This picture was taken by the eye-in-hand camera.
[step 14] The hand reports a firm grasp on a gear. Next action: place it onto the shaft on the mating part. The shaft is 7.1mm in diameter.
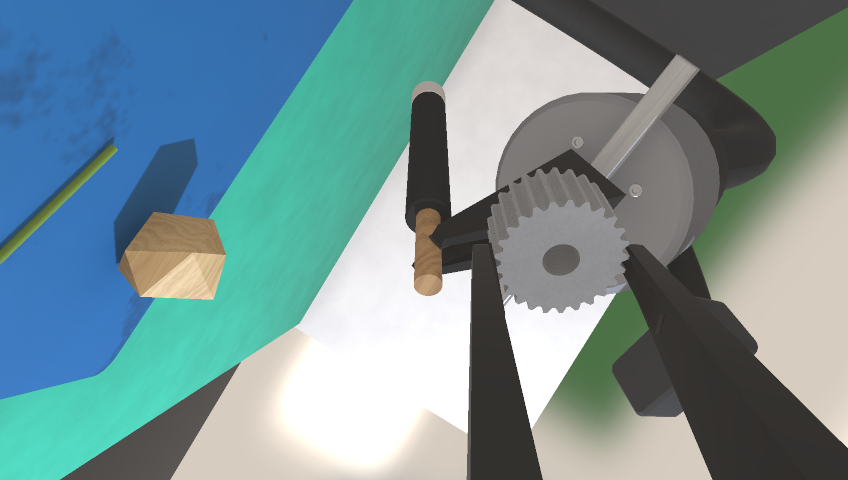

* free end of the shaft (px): x=428, y=285
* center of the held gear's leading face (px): x=547, y=223
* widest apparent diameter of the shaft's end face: 29 px
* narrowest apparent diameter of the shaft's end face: 21 px
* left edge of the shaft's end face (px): x=414, y=287
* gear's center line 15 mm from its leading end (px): x=560, y=259
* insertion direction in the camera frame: [0.01, -0.60, 0.80]
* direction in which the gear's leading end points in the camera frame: [0.01, -0.51, 0.86]
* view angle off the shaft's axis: 41°
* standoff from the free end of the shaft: 1.5 mm
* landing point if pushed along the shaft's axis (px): x=546, y=219
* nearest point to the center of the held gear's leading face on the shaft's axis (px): x=428, y=289
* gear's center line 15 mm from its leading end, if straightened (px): x=559, y=265
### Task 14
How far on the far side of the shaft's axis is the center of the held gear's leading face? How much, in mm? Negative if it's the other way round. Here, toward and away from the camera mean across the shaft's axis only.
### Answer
-15.5
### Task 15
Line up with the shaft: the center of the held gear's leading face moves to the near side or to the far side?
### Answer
far side
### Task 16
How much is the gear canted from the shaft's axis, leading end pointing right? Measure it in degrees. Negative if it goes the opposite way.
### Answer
-1
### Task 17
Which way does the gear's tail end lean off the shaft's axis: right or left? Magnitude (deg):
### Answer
right, 1°
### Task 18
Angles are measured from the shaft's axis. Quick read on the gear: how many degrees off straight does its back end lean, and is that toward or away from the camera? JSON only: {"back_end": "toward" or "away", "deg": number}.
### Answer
{"back_end": "toward", "deg": 6}
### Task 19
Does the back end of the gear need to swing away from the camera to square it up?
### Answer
Yes
